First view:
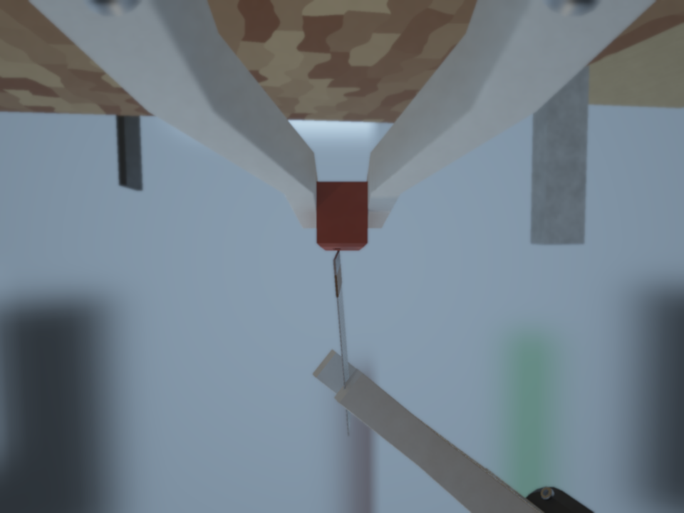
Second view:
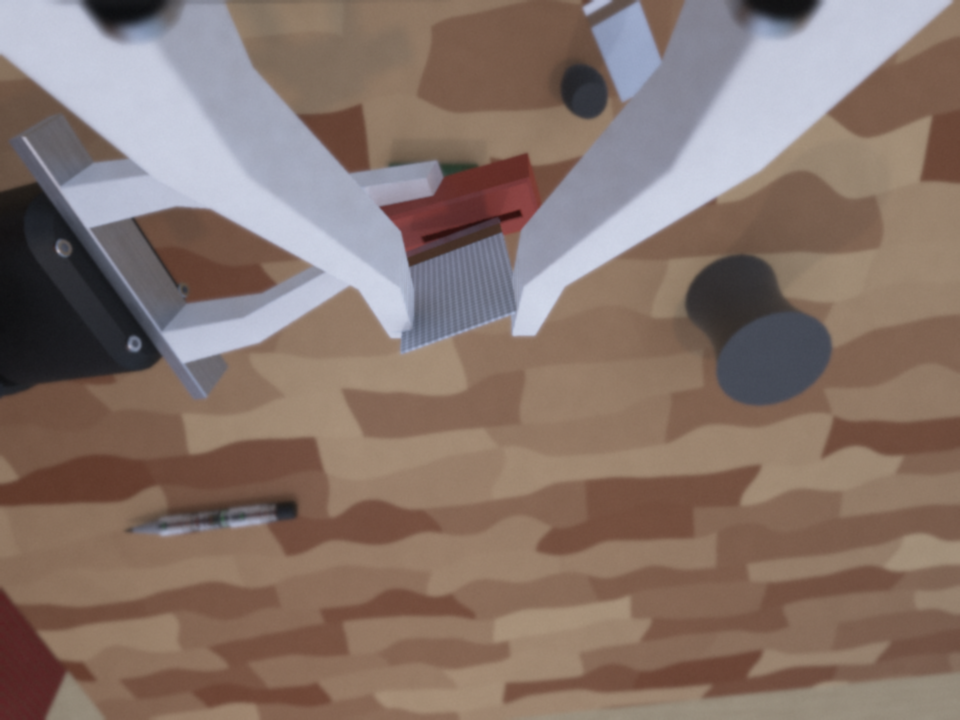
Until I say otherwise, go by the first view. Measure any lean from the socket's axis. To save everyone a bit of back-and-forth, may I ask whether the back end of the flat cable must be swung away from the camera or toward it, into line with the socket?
Toward

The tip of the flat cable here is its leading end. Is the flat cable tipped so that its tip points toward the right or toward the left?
Its tip points toward the left.

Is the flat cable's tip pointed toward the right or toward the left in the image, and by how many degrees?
Toward the left, 4.6°

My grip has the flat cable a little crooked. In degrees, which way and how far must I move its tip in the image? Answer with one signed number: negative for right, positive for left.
-4.6°

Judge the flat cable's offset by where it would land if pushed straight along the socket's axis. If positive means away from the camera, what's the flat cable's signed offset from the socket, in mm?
-4.8 mm

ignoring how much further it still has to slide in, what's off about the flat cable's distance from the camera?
it's too close
